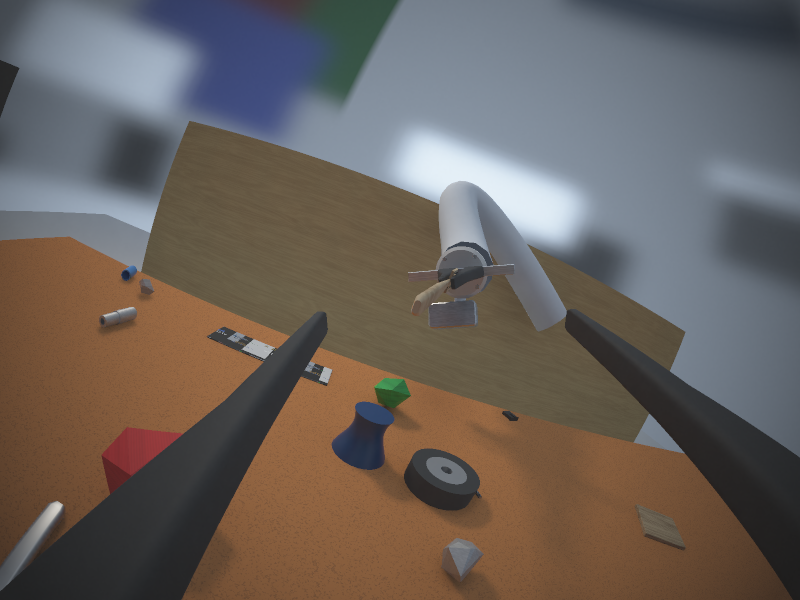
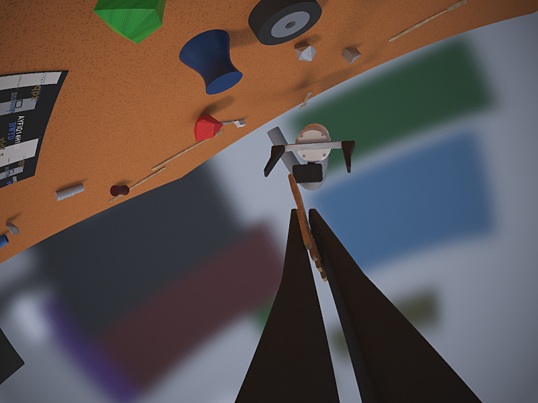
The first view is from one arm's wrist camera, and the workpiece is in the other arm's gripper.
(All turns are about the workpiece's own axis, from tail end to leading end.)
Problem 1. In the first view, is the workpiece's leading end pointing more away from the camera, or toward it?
Toward

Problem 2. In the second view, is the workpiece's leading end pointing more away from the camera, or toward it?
Away

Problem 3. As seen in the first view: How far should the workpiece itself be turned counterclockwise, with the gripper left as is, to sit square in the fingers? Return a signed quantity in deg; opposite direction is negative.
27

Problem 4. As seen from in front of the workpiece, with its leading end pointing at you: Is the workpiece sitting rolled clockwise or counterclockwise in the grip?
Clockwise
